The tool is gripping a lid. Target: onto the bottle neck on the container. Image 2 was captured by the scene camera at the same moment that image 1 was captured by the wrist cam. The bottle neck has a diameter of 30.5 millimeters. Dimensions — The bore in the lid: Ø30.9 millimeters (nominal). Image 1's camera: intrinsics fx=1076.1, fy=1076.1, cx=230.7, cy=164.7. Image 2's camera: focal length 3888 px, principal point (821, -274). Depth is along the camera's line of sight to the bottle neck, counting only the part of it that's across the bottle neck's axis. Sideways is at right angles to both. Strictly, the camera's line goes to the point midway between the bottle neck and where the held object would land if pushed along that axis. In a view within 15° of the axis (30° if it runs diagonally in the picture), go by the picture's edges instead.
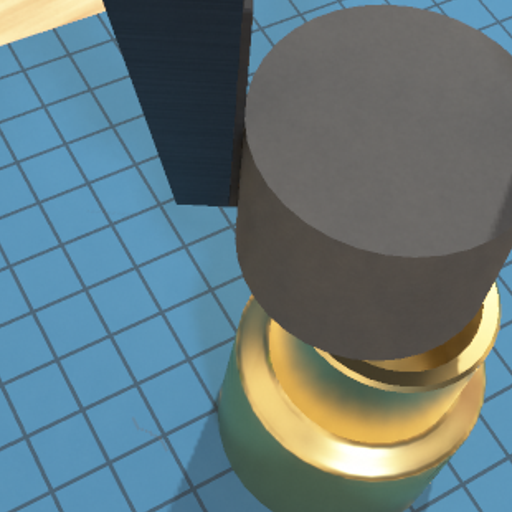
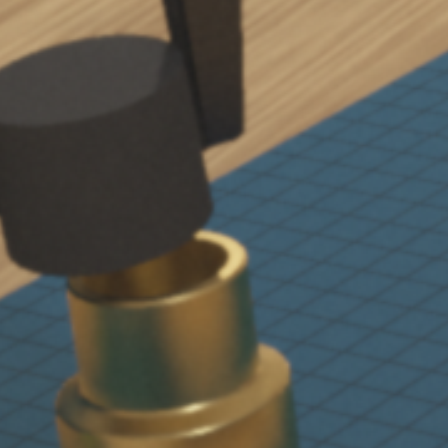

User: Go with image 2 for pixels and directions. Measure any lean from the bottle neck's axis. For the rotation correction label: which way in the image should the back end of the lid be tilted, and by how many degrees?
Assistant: Right, 4.0°
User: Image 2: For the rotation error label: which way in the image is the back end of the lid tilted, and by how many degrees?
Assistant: Left, 4.0°
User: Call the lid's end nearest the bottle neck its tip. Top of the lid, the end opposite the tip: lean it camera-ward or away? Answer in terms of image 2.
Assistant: Away
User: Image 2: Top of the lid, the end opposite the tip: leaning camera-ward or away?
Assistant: Camera-ward
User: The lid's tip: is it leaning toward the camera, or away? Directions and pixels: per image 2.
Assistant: away
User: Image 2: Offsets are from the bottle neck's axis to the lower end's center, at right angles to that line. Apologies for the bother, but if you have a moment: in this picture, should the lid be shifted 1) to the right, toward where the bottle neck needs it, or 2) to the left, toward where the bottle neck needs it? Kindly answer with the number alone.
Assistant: 1
